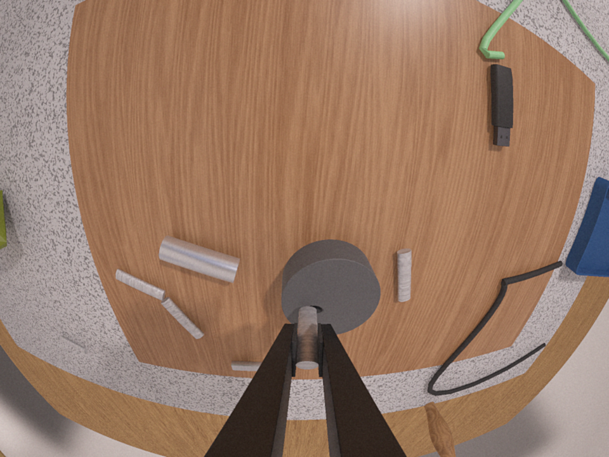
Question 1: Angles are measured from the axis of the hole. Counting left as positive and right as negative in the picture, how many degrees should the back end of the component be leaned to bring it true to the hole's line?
-3°
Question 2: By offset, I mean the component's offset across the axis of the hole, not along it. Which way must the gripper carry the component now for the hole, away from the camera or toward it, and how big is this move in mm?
Away from the camera, 4.6 mm.
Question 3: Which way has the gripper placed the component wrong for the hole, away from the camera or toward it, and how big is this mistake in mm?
Toward the camera, 4.6 mm.
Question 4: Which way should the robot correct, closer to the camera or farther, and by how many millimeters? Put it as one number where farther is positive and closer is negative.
+4.6 mm
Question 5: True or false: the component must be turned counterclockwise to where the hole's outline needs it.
False
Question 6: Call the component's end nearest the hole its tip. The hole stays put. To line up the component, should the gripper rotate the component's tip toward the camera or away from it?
Rotate the tip 5° toward the camera.
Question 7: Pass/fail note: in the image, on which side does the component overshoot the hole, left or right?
Left
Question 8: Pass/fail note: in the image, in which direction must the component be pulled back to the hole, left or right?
Right
